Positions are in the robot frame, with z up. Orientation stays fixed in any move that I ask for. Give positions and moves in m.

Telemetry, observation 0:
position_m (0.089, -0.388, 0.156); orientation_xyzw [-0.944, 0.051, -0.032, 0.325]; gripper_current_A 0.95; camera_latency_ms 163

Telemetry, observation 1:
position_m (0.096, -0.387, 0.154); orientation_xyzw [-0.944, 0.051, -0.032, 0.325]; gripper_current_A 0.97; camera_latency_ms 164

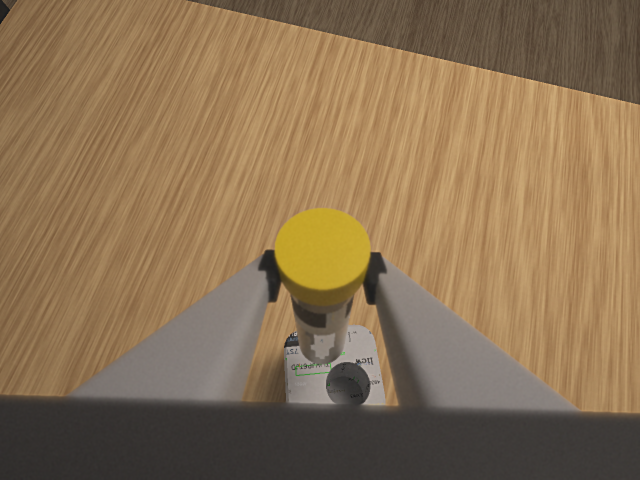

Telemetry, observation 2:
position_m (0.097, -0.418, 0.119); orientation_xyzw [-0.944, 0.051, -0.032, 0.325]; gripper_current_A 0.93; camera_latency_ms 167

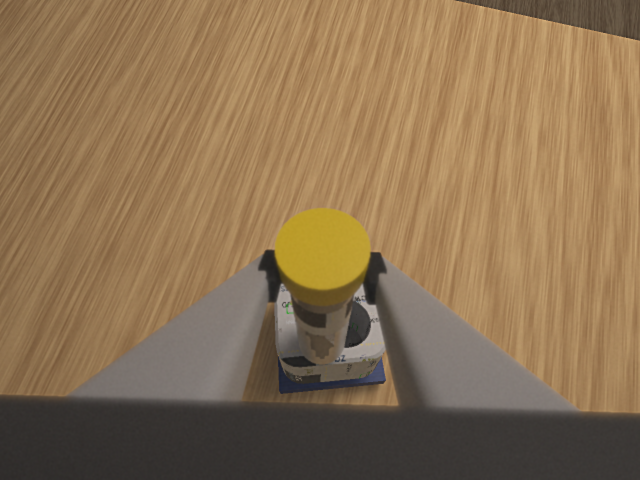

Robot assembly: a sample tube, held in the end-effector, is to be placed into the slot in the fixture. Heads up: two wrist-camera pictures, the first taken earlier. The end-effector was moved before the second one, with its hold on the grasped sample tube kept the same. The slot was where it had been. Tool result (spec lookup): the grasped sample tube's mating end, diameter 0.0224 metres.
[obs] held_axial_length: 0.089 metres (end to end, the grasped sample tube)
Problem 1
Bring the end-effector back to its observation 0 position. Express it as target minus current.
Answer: (-0.008, 0.030, 0.037)
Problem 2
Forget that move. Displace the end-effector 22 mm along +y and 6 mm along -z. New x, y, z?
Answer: (0.097, -0.396, 0.113)
